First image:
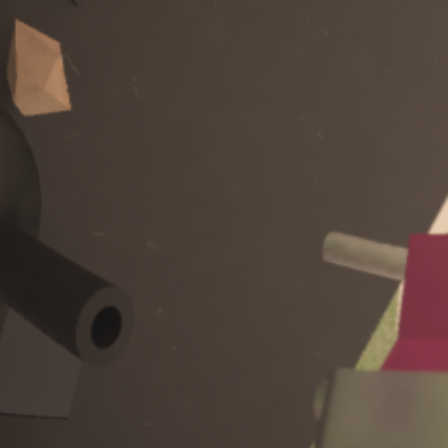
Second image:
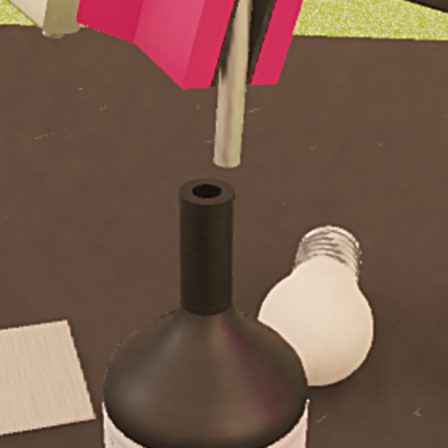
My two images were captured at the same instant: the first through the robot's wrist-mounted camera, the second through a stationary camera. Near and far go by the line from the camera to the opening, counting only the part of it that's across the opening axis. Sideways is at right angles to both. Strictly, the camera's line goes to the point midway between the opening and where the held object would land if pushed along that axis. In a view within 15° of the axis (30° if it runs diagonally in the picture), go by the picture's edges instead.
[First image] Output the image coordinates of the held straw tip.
(329, 246)
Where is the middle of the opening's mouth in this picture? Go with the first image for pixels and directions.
(106, 327)
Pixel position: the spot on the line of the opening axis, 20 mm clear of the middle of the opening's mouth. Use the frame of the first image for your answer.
(211, 382)
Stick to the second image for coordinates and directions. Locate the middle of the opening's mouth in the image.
(206, 191)
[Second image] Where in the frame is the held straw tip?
(226, 161)
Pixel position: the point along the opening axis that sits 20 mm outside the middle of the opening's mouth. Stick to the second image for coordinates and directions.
(207, 113)
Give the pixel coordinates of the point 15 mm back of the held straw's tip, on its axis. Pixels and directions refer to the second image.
(231, 91)
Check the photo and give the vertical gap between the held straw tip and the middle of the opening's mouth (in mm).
23.9
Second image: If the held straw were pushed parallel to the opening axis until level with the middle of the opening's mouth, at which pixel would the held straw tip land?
(225, 262)
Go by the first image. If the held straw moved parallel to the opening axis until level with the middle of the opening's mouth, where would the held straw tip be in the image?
(216, 210)
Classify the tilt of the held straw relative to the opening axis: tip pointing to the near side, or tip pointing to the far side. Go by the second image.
Near side
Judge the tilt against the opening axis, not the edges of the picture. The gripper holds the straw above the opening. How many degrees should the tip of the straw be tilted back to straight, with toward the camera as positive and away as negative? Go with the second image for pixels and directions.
-2.2°
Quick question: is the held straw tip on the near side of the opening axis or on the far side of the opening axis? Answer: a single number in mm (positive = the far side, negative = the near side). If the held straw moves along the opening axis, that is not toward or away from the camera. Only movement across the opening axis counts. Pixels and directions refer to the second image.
-31.7
